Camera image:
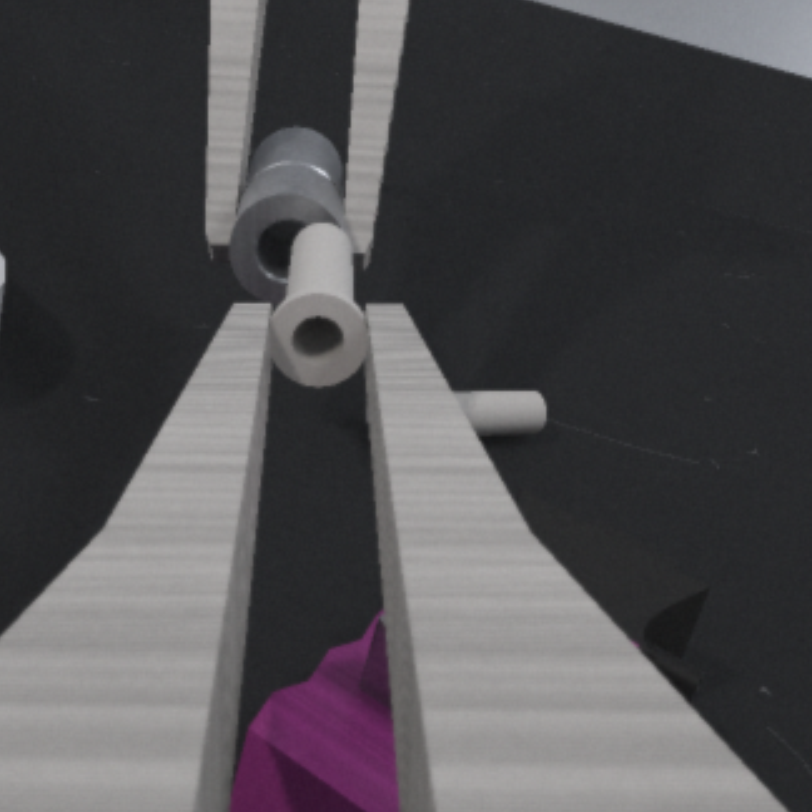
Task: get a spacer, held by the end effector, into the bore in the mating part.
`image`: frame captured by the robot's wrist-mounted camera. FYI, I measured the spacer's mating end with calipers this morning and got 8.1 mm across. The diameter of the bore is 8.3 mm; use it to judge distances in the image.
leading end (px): (322, 251)
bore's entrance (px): (287, 250)
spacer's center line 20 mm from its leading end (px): (319, 301)
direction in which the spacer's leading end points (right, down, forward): [0.03, -0.33, 0.94]
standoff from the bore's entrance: 2.3 mm
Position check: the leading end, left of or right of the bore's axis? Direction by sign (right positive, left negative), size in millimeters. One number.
+4.7
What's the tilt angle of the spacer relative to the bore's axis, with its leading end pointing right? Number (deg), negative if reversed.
+0.4
